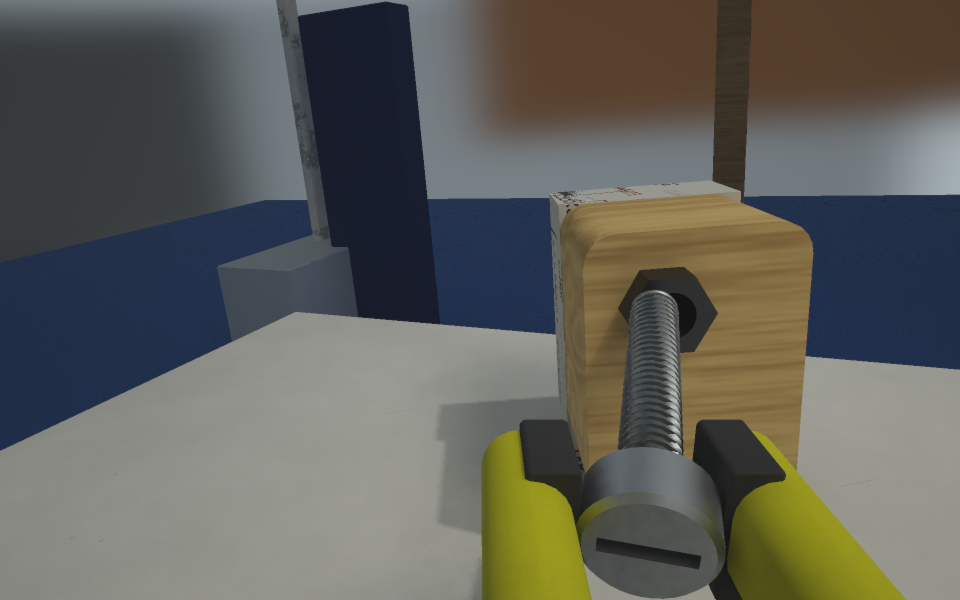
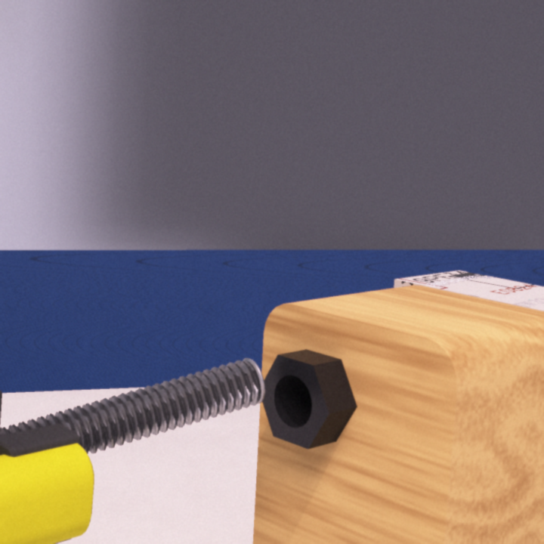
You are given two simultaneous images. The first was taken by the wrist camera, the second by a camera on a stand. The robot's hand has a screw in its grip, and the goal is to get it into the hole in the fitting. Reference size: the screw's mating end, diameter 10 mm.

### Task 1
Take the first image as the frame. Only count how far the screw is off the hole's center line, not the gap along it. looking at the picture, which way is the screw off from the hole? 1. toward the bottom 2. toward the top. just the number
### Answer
2
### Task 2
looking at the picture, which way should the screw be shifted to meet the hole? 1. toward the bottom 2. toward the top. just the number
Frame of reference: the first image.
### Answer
1
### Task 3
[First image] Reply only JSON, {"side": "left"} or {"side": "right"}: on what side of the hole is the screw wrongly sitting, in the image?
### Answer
{"side": "left"}
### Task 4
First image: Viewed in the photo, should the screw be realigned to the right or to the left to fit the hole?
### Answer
Right
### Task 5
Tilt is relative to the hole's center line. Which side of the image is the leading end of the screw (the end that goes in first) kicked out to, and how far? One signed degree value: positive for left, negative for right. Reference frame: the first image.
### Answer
-14°
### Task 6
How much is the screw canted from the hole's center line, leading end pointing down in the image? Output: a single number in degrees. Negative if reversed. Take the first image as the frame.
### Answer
-11
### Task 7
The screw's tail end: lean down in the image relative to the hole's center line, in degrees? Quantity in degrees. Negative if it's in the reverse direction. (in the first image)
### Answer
11
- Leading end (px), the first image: [654, 309]
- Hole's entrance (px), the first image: [671, 316]
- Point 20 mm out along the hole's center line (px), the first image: [701, 349]
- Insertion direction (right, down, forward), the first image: [0.00, -0.30, 0.96]
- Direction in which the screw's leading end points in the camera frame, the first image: [0.24, -0.47, 0.85]
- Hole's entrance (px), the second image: [292, 401]
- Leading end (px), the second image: [254, 380]
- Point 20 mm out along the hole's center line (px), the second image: [220, 417]
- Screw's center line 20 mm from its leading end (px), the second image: [166, 406]
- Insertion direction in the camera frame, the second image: [0.71, -0.08, 0.69]
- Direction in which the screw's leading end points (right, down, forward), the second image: [0.87, -0.21, 0.45]
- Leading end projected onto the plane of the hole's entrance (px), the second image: [275, 376]
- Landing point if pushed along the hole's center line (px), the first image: [647, 300]
